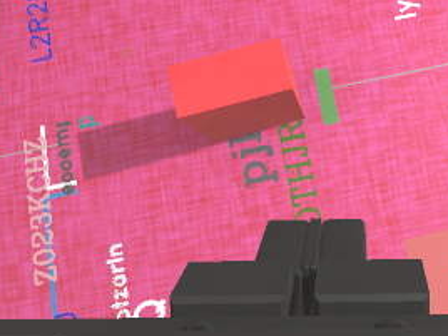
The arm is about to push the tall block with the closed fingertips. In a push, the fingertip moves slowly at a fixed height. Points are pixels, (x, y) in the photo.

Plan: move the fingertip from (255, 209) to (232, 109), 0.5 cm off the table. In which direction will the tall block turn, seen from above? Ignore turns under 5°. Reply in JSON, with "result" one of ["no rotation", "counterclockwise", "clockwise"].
{"result": "clockwise"}
